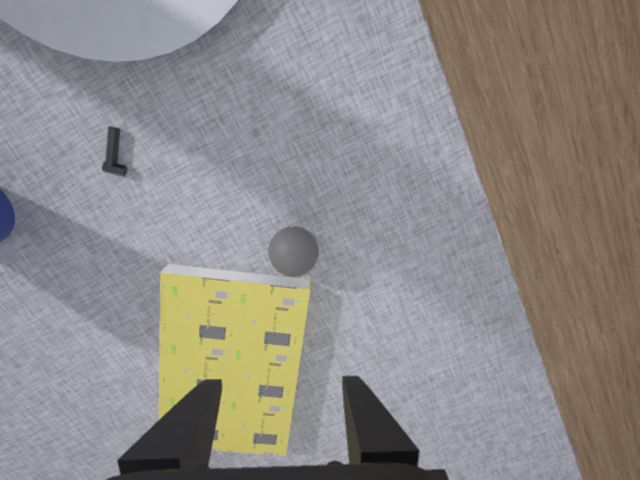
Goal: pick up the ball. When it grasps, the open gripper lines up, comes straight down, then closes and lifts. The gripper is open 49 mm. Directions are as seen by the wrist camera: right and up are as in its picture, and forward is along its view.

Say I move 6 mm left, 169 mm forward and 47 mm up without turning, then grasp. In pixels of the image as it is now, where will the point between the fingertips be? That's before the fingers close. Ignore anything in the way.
(294, 252)

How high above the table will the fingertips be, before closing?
19 mm

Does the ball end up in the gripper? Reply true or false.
true

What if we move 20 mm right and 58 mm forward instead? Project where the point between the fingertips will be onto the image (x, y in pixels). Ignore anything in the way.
(327, 343)

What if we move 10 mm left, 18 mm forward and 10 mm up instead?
(265, 344)

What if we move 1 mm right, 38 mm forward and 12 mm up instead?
(291, 330)

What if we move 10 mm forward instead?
(284, 372)

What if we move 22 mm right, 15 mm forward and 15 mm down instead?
(334, 402)

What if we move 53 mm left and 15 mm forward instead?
(168, 369)

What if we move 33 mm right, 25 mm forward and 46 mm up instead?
(357, 265)
